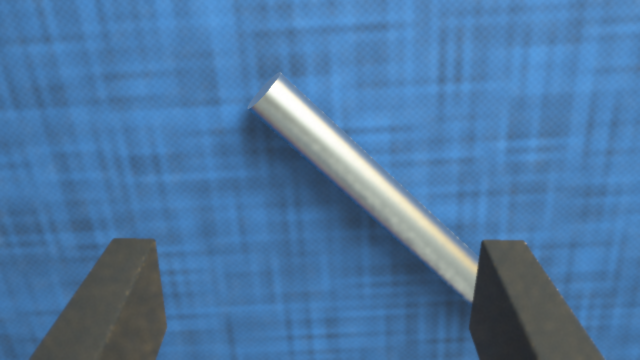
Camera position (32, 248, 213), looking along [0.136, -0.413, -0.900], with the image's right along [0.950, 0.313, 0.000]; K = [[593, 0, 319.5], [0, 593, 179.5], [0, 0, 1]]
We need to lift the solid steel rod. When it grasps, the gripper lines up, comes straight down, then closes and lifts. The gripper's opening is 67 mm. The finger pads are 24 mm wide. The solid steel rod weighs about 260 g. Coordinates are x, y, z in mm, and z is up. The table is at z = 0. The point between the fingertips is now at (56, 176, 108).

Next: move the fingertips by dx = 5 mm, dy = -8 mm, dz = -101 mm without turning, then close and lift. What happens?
It's held firmly, and lifts cleanly.

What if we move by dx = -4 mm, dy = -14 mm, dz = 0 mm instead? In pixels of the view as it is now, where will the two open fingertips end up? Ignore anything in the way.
(133, 329) and (434, 330)
